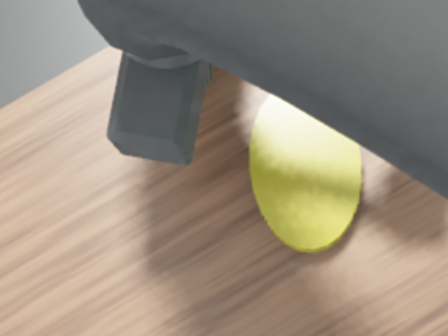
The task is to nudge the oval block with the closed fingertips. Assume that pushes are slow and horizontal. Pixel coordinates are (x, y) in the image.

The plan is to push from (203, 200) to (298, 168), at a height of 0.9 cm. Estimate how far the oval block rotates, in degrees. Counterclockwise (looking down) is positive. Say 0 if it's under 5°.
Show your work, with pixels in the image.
In the image, it goes mostly right.
The center of mass is at (305, 166).
The push's line passes through the center of mass.
Pushing right, through the center of mass, slides it with almost no turn.
Answer: 0
